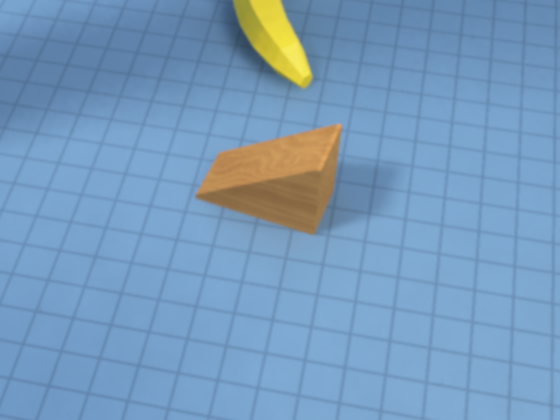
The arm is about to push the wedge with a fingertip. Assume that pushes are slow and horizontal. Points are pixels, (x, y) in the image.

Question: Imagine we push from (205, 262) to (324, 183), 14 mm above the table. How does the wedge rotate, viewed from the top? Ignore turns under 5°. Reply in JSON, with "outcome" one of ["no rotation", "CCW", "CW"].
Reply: {"outcome": "CCW"}

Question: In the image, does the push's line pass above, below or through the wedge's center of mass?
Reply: Below it

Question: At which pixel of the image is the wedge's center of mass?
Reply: (283, 178)

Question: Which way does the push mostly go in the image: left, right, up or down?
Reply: right
